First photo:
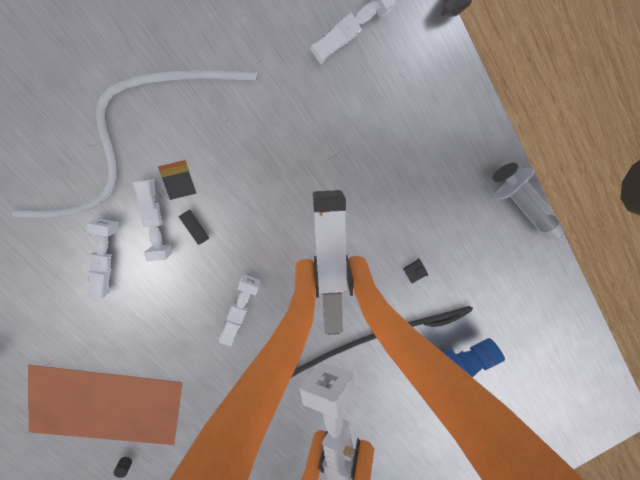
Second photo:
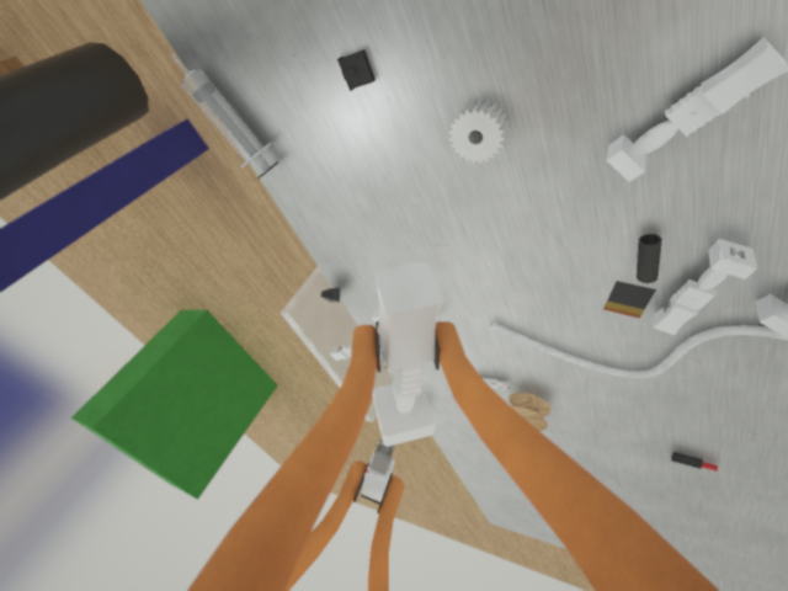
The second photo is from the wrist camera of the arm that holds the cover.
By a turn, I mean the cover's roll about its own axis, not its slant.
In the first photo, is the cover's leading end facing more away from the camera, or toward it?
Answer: Toward

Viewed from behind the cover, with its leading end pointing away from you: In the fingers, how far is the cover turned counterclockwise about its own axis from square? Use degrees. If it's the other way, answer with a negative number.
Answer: 11.7

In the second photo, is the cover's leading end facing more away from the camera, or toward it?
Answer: Away

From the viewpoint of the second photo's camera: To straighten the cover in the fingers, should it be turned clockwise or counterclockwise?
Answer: Clockwise
